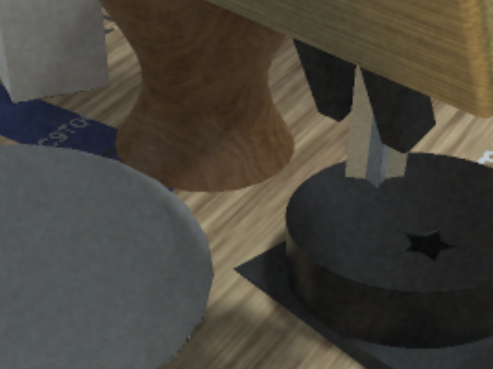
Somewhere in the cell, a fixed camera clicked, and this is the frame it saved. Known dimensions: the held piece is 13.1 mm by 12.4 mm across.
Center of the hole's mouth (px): (427, 243)

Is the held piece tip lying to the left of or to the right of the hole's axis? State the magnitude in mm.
Left, 14.0 mm
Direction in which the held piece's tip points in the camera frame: [-0.04, 0.71, 0.71]
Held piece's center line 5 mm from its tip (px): (375, 150)

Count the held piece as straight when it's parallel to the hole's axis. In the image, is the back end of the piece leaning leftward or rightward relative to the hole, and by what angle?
Rightward, 4°
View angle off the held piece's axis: 58 degrees
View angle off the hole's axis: 57 degrees
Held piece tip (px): (373, 170)
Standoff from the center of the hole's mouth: 29.8 mm

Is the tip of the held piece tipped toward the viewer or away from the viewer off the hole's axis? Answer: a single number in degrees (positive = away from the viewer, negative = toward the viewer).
3

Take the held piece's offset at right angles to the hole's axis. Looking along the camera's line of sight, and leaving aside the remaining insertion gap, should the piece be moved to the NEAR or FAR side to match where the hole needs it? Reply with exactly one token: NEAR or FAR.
FAR
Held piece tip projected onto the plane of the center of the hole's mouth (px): (367, 281)
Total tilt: 5 degrees
